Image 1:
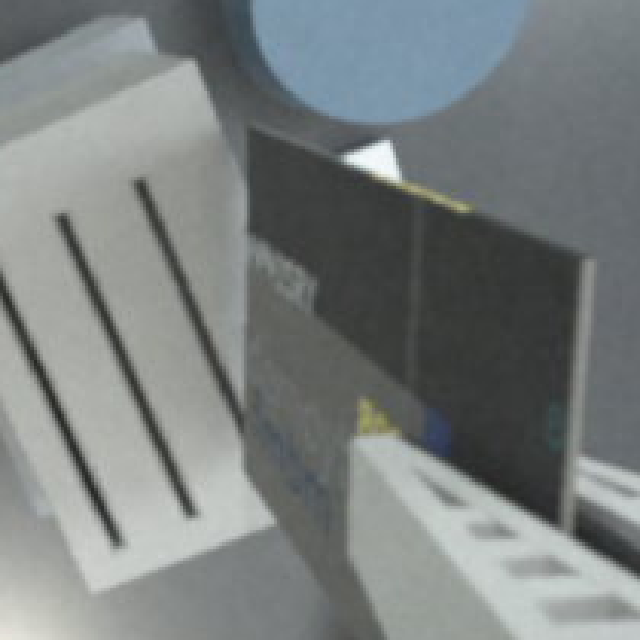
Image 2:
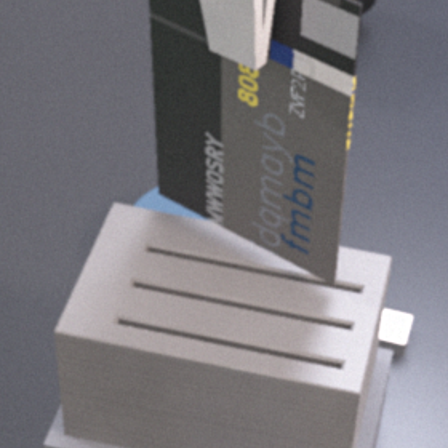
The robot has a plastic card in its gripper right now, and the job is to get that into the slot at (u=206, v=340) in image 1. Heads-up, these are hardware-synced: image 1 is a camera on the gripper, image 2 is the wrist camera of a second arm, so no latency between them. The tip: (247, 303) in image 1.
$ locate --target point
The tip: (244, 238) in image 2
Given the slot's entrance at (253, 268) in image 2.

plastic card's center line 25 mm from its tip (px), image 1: (301, 354)
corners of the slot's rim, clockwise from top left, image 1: (136, 186), (147, 181), (274, 485), (263, 490)
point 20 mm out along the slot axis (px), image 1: (250, 382)
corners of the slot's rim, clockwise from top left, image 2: (150, 245), (358, 286), (357, 291), (148, 249)
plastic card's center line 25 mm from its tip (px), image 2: (246, 167)
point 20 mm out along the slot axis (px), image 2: (256, 210)
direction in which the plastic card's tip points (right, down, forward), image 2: [-0.06, 0.67, 0.74]
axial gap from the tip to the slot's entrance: 0.003 m
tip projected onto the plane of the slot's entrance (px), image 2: (244, 245)
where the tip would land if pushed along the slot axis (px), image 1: (241, 298)

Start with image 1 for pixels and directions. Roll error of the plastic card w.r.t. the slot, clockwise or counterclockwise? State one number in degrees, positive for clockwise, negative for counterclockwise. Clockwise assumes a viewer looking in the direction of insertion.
21

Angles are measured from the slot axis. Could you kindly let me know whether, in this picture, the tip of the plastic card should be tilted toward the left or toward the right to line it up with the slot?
The tip should be tilted toward the left.

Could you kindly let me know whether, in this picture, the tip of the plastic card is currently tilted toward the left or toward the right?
The tip is tilted toward the right.

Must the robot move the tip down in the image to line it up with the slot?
yes

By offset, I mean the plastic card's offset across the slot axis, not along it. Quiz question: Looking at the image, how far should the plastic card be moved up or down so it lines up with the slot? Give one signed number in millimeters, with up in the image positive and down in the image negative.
-7 mm

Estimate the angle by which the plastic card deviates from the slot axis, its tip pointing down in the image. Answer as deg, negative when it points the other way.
-1

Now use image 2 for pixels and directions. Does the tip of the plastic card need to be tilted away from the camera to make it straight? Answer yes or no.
no
